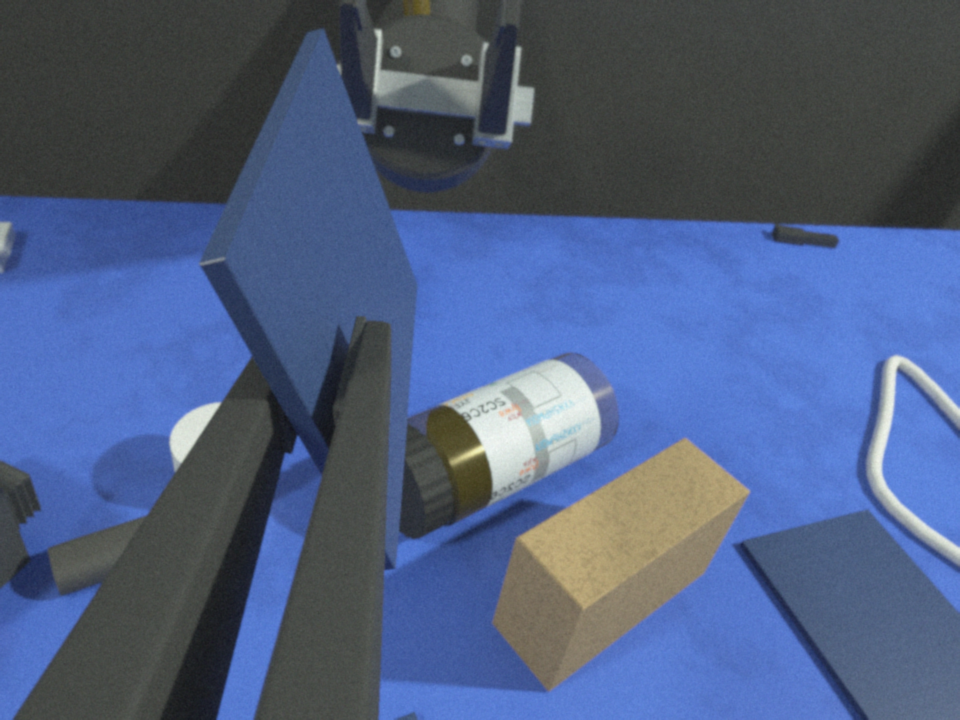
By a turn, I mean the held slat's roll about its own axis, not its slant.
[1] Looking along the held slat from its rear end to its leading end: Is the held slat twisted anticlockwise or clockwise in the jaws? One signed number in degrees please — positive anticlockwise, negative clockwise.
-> 17.7

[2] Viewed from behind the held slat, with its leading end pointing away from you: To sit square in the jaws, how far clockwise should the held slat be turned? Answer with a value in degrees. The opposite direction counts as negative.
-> 17.7
